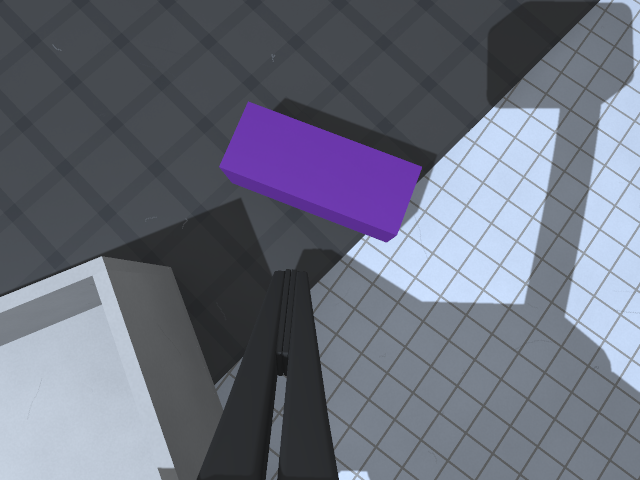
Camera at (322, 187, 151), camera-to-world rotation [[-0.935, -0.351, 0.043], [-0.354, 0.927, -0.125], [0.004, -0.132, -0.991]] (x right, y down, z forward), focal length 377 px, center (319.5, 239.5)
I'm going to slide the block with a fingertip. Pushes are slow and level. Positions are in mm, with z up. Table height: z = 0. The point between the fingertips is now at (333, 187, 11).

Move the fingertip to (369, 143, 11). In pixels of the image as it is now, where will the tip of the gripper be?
(245, 140)

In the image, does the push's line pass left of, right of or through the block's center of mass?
Left of it

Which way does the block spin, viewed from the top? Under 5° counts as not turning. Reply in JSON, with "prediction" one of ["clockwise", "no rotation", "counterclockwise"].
{"prediction": "clockwise"}
